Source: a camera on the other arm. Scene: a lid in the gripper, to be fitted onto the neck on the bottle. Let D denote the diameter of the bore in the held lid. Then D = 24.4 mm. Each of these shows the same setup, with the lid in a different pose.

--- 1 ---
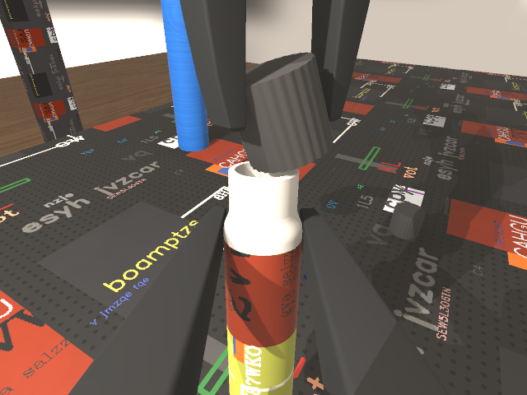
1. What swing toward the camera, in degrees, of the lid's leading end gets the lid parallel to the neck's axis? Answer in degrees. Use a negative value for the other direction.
11.9
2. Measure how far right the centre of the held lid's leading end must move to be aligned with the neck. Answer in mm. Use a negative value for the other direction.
-8.8
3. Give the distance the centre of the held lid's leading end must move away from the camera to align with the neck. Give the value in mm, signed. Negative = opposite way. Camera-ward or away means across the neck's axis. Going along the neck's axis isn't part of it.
-4.9
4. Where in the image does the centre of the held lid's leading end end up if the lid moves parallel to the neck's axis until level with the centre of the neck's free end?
[289, 165]
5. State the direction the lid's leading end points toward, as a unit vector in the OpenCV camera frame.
[0.31, 0.80, 0.52]

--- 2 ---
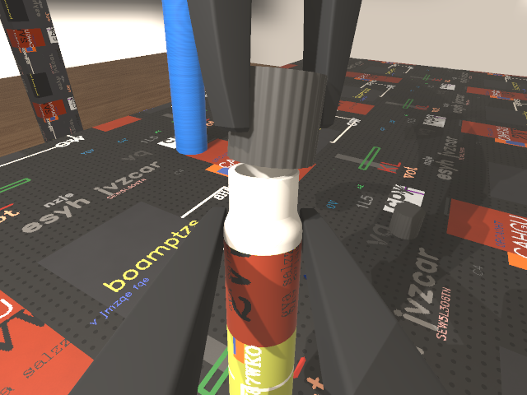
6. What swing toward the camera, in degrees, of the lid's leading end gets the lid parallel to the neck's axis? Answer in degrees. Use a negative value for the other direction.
-3.2
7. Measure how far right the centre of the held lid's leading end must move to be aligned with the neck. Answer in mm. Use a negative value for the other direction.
-2.3
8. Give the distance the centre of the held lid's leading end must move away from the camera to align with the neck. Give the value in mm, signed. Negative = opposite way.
-1.2
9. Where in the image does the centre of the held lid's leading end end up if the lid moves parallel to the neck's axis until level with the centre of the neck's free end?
[270, 168]
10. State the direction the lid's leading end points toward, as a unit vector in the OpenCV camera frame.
[-0.09, 0.94, 0.32]

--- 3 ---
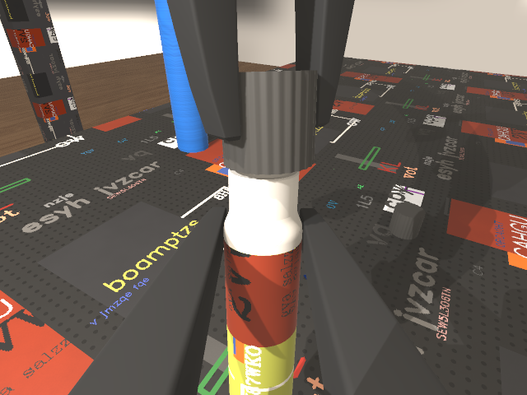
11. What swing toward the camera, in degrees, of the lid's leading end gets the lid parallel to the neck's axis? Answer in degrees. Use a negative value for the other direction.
-0.1
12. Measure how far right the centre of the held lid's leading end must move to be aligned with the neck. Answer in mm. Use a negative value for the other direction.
-1.6
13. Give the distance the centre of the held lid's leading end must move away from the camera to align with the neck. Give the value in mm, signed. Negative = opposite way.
2.3
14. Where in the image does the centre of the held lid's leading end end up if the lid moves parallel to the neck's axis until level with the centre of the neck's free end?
[268, 171]
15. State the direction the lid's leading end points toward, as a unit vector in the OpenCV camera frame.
[0.02, 0.93, 0.37]

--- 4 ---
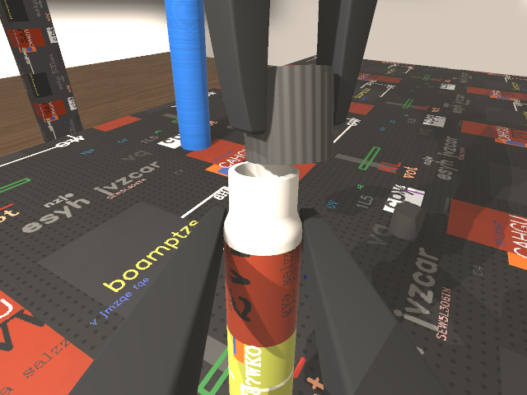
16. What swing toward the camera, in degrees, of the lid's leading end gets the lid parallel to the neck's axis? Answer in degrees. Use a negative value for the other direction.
-5.7
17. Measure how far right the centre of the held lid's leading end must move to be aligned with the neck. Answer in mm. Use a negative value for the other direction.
-8.3
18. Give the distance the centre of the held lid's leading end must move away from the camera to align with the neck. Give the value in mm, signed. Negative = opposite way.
-2.4
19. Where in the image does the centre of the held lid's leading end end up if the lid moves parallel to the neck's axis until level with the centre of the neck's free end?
[288, 167]
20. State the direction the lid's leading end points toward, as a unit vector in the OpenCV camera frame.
[0.05, 0.96, 0.27]

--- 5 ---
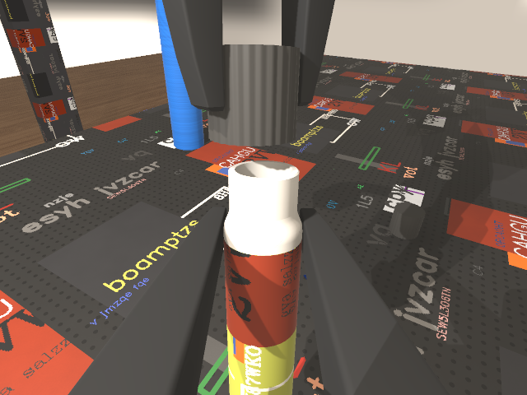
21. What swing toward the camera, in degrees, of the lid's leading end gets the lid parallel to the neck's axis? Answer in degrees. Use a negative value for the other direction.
-0.1
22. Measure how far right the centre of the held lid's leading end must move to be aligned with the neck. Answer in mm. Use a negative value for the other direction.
3.8
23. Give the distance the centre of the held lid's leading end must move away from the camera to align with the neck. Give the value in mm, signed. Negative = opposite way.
-4.6
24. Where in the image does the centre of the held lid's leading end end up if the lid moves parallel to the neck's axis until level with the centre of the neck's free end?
[252, 165]
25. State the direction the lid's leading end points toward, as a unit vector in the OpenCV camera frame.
[-0.01, 0.93, 0.37]
